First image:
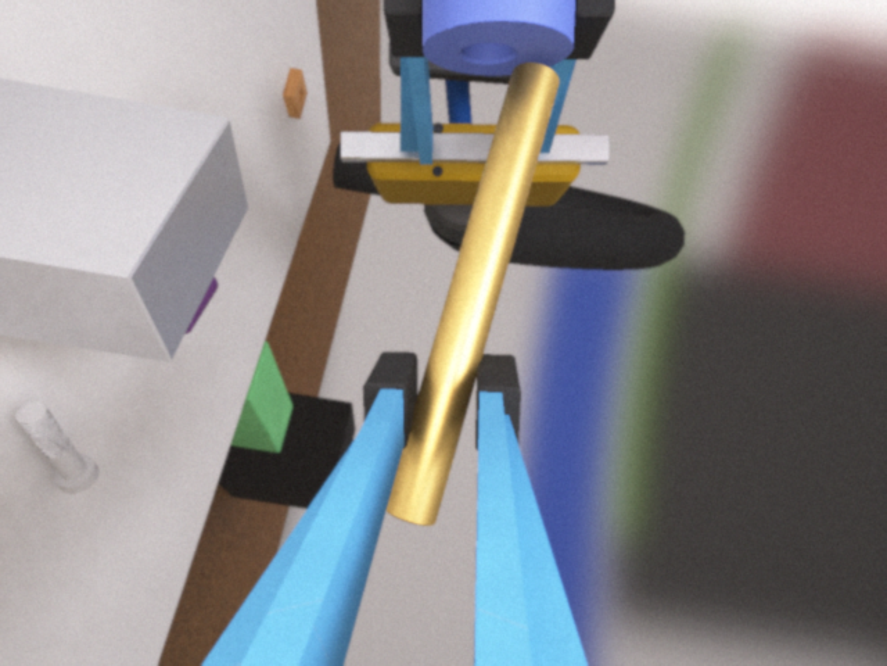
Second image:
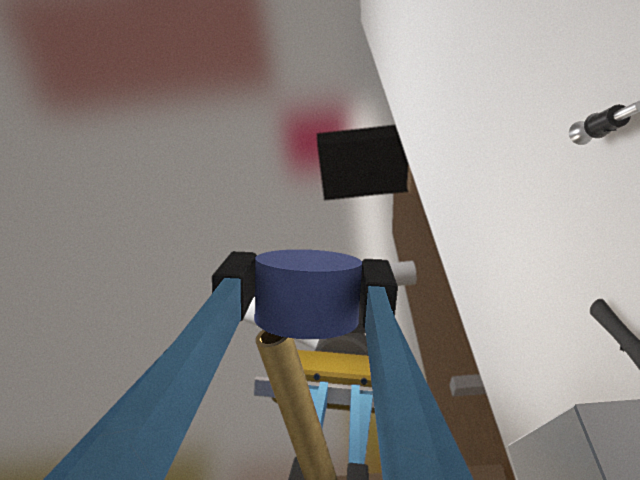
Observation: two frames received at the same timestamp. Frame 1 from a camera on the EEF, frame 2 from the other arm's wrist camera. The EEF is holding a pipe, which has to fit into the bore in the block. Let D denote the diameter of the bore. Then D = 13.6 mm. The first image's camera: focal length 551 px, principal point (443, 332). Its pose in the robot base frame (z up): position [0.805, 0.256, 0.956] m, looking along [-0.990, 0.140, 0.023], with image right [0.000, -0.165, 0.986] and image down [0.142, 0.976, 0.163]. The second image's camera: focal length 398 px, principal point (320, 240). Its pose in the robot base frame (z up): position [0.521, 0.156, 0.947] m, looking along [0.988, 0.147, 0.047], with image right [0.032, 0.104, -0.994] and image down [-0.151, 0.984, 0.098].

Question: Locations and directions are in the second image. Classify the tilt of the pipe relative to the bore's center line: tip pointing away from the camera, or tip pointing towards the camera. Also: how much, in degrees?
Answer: Towards, 13°
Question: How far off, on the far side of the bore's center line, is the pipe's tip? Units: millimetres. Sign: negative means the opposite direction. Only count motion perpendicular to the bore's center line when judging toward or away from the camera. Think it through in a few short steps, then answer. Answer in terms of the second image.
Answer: Tip at (273, 335), bore at (311, 320)
Gap along the axis ≈ 4.1 mm
Pushed straight in, it lands at (273, 323)
Its miss has a component of 3.9 px towards the camera
Scale that way ≈ 1.03 px/mm
Offset = 3.9 / 1.03 = 3.8 mm
Answer: -3.8
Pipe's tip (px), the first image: (535, 78)
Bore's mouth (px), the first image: (488, 54)
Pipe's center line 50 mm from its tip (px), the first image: (484, 257)
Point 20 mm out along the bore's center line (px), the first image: (486, 136)
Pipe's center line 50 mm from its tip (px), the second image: (307, 438)
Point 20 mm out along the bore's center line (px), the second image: (309, 373)
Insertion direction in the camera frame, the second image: [0.05, -0.99, -0.15]
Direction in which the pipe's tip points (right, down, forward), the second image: [-0.23, -0.90, -0.37]
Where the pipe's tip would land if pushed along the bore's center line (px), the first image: (536, 61)
